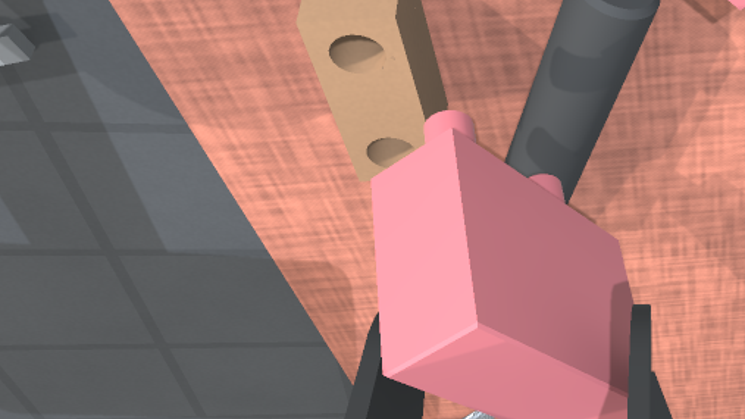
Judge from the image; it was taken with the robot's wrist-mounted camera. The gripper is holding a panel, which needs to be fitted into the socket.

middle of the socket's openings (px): (375, 107)
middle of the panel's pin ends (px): (496, 155)
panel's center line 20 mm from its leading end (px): (514, 269)
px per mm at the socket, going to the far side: 4.7
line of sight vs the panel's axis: 51°
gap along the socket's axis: 2.6 mm
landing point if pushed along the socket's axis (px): (496, 142)

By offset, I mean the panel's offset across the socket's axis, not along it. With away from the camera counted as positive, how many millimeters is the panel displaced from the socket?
5.3 mm

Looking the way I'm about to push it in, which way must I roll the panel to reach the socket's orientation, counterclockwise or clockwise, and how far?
Clockwise, 32°.

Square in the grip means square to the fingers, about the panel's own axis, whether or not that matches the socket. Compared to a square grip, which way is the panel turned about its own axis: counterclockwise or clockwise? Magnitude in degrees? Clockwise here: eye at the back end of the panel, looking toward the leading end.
32° counterclockwise

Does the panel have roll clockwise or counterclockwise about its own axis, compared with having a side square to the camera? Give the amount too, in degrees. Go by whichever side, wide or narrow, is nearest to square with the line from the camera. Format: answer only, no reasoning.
34° counterclockwise

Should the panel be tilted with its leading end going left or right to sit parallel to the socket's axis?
right
